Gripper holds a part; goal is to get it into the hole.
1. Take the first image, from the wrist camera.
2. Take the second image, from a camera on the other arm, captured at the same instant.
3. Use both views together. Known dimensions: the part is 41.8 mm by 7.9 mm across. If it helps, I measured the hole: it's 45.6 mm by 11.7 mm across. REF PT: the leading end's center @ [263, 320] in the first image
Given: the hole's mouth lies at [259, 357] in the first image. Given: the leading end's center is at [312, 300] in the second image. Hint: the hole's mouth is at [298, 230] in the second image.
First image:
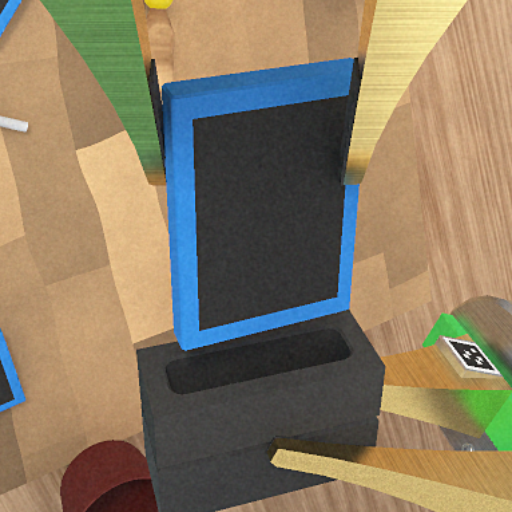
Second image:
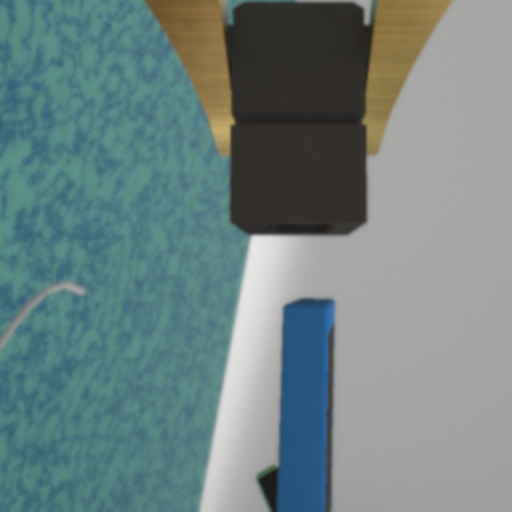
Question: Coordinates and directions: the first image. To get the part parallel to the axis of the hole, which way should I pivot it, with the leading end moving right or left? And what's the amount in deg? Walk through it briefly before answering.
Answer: Leading end at [263, 320]
50 mm back along its center line: [266, 125]
If it were straight, that would be at [267, 128]
The difference has a component of 0.2 px left
At about 4.94 px/mm, that's 0.2 / 4.94 = 0.0 mm
Its rear end leans asin(0.0 / 50) = 0° that way
=> 0°
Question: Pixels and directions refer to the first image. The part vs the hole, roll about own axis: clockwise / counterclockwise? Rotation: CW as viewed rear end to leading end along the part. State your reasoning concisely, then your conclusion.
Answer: Across its leading end, its midline runs from [179, 341] to [341, 301]
Matched to the hole, that would run from [178, 337] to [344, 305]
So it's rolled about 4° counterclockwise
=> counterclockwise
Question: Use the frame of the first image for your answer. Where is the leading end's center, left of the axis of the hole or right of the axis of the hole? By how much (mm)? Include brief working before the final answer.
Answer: Leading end at [263, 320], hole at [259, 357]
Gap along the axis ≈ 13.9 mm
Pushed straight in, it lands at [262, 365]
Its miss has a component of 3.5 px right
Scale that way ≈ 4.11 px/mm
Offset = 3.5 / 4.11 = 0.9 mm
=> 0.9 mm right
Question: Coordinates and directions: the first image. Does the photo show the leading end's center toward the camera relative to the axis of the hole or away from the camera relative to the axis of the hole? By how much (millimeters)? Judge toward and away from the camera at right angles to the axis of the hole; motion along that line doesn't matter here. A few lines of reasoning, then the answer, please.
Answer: The first image: leading end at [263, 320], hole at [259, 357]
The second image: leading end at [312, 300], hole at [298, 230]
Let g be the gap along the axis, d the offset away from the first image's camera, and s the offset to the right in the first image
s ≈ 0.8 mm
In the first image it looks 8.4 mm out along the axis: 0.73 g + 0.68 d = 8.4
In the second image it looks 13.9 mm out along the axis: 1.0 g - 0.01 d - 0.04 s = 13.9
Solving: g = 13.9 mm, d = -2.6 mm
=> 2.6 mm toward
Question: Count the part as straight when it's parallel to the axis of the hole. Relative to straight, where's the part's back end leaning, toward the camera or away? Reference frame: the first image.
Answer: It's leaning away from the camera.
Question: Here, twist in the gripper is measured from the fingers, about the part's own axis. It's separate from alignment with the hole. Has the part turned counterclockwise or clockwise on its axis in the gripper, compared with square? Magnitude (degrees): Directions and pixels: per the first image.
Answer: 22° counterclockwise
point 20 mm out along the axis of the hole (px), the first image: [260, 292]
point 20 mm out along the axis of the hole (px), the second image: [298, 332]
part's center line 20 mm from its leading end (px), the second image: [309, 406]
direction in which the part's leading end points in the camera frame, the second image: [0.03, -0.99, 0.17]
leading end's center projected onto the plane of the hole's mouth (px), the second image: [311, 230]
